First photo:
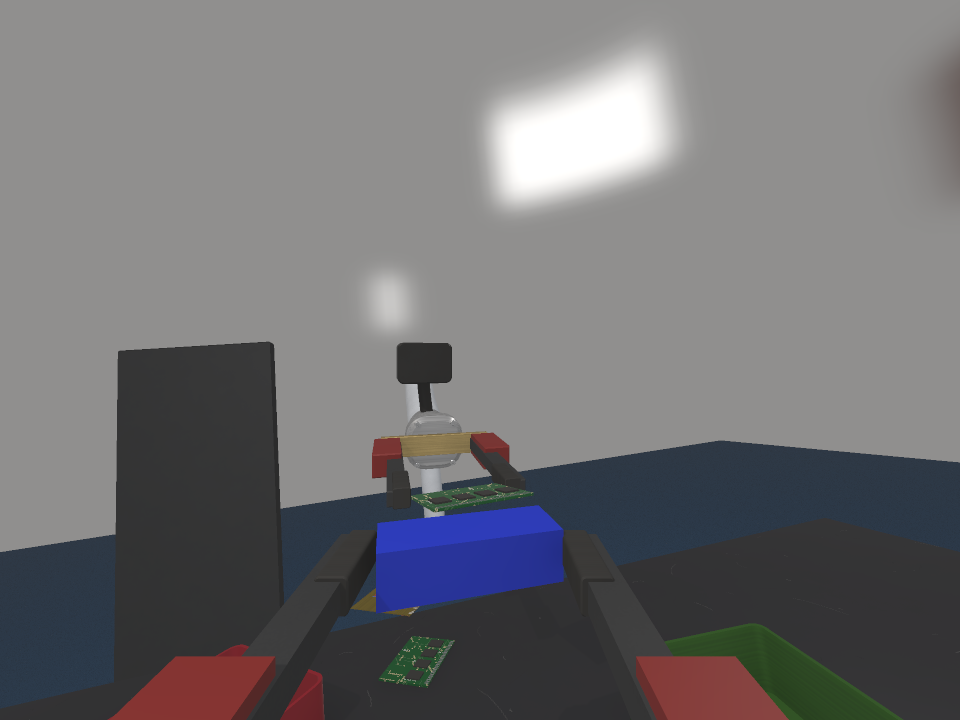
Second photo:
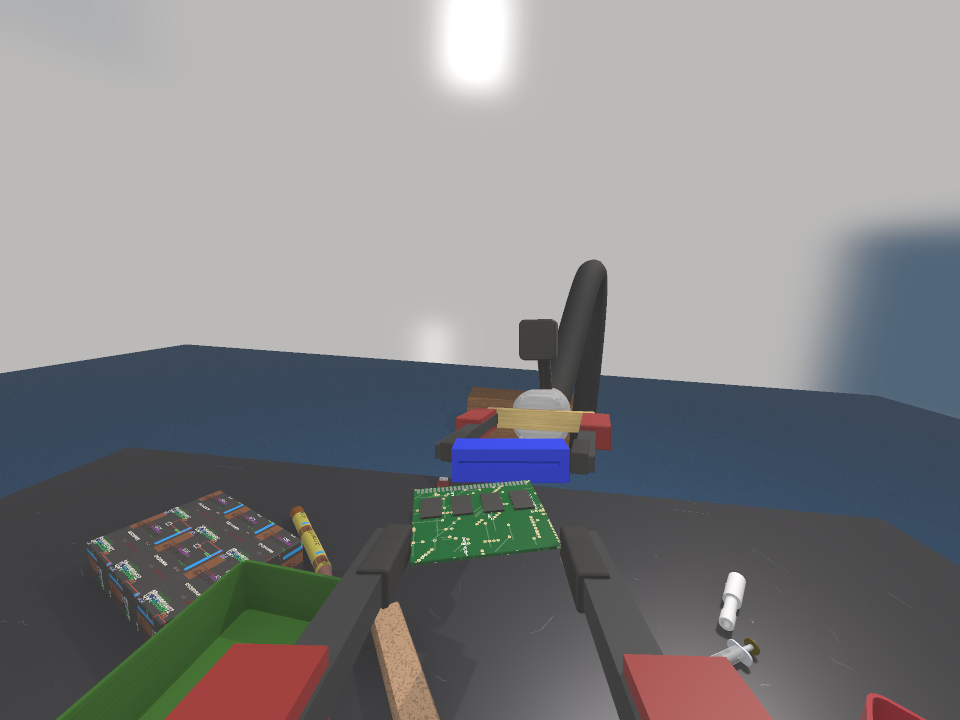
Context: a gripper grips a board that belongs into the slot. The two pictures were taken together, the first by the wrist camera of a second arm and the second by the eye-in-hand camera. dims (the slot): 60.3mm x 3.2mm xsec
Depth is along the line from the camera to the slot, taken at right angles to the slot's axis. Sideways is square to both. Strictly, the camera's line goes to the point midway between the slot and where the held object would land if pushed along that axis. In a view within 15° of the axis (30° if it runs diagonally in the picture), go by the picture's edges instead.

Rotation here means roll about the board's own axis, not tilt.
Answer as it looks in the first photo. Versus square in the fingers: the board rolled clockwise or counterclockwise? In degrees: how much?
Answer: counterclockwise, 1.1 degrees
